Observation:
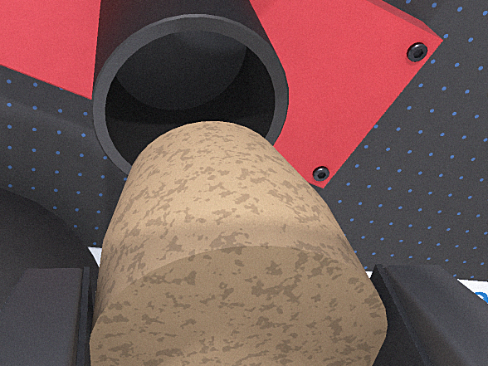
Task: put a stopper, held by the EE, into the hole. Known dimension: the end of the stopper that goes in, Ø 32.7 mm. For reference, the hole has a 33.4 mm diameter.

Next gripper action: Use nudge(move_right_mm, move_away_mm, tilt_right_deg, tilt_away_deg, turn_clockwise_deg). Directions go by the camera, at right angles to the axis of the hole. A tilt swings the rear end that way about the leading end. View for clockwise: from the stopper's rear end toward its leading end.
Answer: nudge(-0.2, 0.0, 0, 0, 0)
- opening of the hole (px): (189, 114)
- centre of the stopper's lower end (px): (205, 190)
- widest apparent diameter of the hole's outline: 171 px
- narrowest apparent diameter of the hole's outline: 150 px
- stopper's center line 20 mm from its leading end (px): (222, 280)
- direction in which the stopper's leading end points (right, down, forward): [-0.03, -0.65, 0.76]
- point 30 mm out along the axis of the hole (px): (207, 210)
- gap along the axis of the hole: 2.50 cm
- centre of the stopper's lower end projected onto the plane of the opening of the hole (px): (190, 114)
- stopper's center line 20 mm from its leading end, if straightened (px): (221, 280)
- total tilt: 0°
